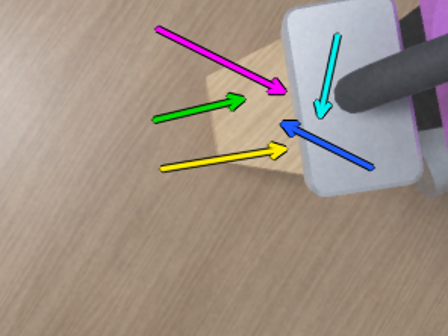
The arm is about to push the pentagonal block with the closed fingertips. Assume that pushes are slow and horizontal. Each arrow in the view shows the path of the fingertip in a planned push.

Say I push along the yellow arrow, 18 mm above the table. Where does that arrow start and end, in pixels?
From (162, 168) to (284, 149)

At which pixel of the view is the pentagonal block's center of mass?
(268, 112)

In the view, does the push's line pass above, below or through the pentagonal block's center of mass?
Below it

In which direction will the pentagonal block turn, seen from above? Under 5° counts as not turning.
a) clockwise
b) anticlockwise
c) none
b
